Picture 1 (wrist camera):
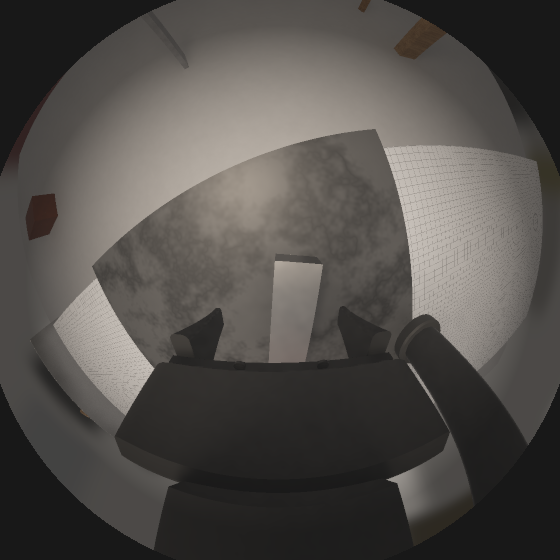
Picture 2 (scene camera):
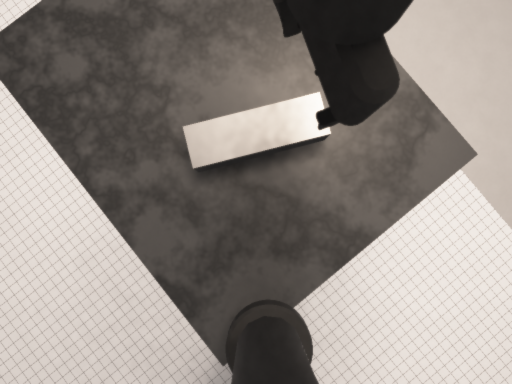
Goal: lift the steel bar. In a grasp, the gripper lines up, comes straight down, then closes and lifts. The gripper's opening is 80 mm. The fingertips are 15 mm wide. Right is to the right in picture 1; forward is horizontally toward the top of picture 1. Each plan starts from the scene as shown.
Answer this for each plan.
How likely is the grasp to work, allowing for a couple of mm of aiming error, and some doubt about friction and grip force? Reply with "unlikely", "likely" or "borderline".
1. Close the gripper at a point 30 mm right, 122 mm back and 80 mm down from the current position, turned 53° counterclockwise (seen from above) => unlikely
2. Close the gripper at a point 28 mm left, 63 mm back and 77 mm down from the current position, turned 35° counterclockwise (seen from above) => unlikely
